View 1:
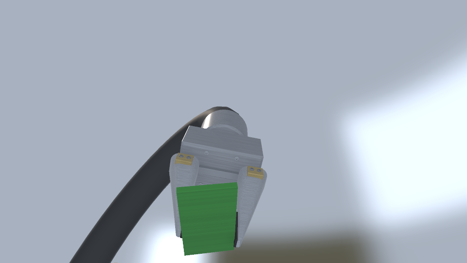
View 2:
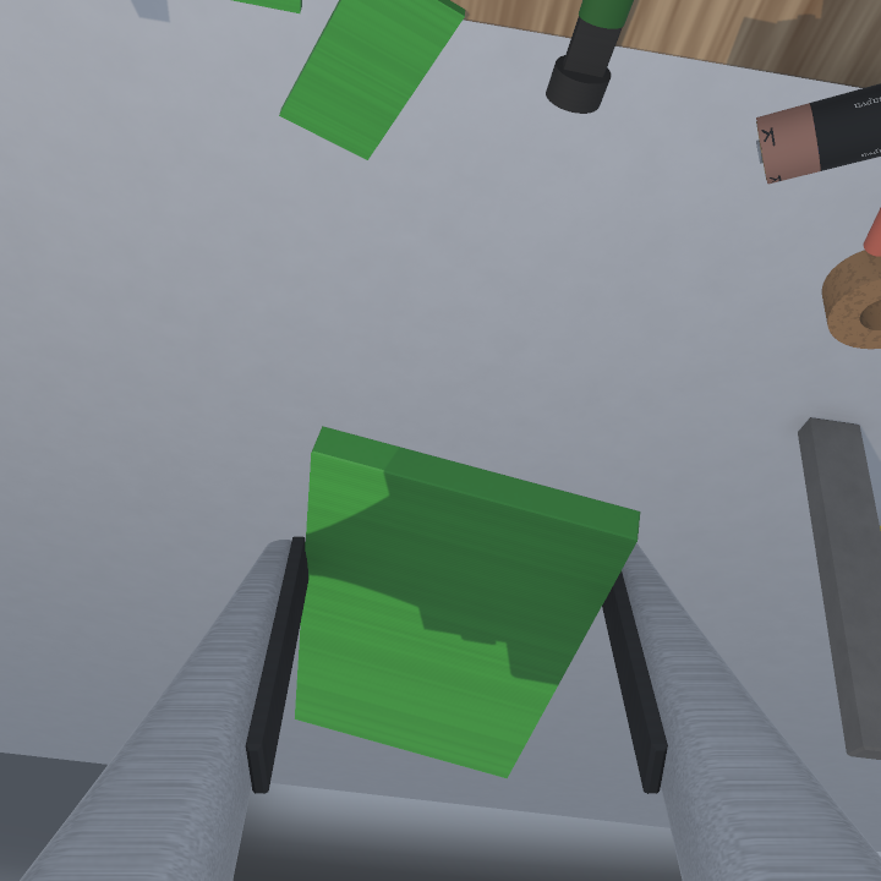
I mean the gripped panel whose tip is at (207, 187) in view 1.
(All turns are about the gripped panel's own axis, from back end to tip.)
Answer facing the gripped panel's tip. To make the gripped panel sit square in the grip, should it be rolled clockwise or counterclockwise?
clockwise

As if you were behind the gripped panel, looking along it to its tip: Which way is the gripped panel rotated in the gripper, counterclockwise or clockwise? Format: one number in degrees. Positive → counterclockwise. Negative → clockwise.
-12.7

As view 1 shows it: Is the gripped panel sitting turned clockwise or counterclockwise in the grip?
counterclockwise

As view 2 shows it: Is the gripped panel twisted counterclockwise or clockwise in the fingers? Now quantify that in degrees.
clockwise, 12.7 degrees
